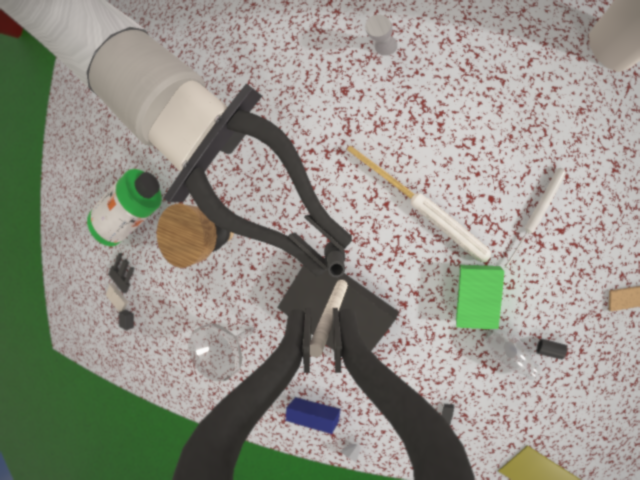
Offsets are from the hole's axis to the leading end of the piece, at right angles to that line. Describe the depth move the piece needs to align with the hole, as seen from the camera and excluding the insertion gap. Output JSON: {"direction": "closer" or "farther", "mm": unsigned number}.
{"direction": "closer", "mm": 4.7}

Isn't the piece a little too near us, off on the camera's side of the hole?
No

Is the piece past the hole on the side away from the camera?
Yes

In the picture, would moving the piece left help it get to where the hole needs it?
Yes

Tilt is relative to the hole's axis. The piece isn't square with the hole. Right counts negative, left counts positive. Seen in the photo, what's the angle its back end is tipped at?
12.7°

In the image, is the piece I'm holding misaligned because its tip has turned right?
Yes

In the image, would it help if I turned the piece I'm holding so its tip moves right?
No
